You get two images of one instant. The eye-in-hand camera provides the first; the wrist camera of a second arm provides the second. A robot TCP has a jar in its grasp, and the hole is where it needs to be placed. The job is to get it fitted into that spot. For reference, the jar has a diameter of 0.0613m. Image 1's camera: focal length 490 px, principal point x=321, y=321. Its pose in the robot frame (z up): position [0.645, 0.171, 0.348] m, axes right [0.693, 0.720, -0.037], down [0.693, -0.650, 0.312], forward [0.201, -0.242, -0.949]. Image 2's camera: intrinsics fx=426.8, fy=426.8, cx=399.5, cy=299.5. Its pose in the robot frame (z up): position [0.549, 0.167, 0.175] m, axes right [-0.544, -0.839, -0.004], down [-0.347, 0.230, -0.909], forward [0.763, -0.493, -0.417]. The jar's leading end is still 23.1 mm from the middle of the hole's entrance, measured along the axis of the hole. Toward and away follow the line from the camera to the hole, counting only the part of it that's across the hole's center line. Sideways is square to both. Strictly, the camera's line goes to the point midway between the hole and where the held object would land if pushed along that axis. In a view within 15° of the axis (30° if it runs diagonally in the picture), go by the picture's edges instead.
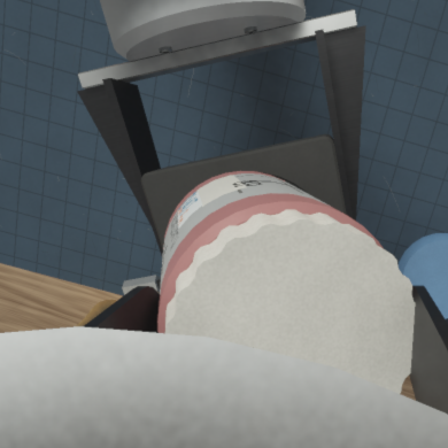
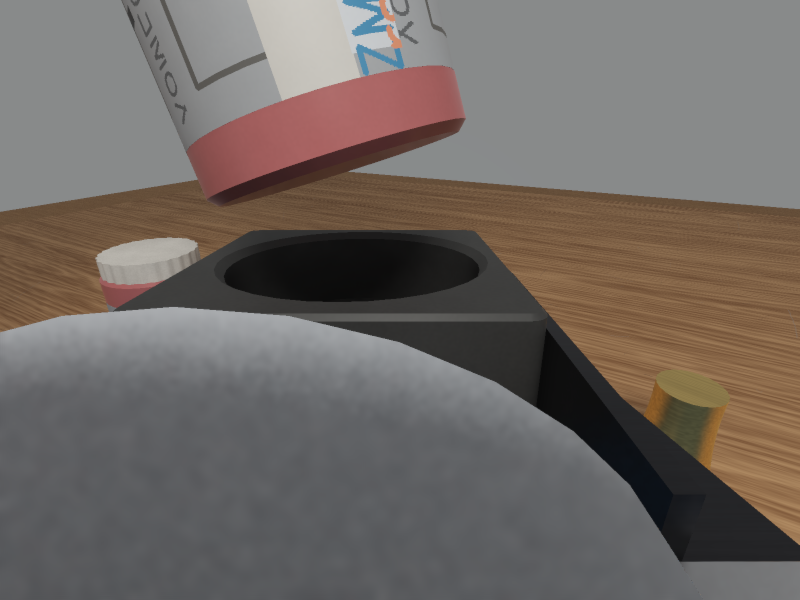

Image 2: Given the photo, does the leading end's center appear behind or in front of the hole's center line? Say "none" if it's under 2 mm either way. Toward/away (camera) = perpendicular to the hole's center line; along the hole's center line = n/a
in front

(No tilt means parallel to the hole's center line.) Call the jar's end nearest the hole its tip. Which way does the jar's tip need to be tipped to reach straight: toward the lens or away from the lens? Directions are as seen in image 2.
Away from the lens, by 5°.

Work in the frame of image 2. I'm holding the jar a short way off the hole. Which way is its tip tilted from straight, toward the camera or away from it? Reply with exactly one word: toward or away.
toward

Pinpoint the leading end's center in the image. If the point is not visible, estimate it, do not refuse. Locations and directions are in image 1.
x=246, y=253

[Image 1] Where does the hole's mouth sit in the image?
x=256, y=256

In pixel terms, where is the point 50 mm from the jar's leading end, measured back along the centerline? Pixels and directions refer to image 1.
x=269, y=293

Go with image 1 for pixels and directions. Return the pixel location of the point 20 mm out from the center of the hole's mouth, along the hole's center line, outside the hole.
x=248, y=269

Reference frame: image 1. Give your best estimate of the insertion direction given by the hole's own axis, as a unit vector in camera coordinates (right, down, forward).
[0.03, -0.39, 0.92]

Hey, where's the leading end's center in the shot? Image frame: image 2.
x=341, y=169

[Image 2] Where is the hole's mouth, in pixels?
x=354, y=256

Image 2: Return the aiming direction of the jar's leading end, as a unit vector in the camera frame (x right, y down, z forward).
[0.29, 0.91, 0.28]

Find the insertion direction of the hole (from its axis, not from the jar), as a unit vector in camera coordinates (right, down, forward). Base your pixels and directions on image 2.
[0.00, 0.94, 0.34]

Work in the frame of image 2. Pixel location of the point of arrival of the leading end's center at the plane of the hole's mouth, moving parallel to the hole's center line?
x=345, y=264

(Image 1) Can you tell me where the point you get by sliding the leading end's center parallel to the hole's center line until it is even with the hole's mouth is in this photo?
x=255, y=239
